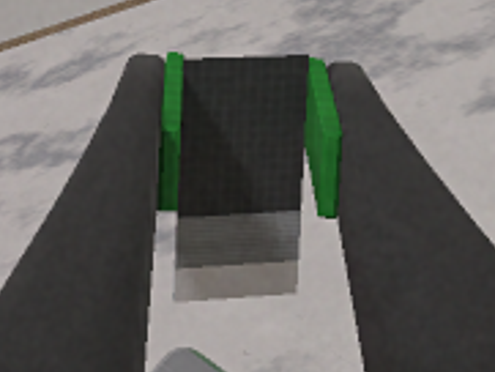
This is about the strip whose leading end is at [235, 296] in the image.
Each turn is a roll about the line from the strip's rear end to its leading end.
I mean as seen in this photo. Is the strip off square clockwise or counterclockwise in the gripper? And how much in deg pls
13° counterclockwise

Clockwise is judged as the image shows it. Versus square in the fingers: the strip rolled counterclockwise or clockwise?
counterclockwise

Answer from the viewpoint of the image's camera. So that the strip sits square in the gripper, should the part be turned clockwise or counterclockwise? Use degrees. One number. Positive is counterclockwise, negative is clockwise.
-13

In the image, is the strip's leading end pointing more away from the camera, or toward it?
away

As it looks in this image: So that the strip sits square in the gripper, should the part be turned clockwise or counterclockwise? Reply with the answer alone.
clockwise
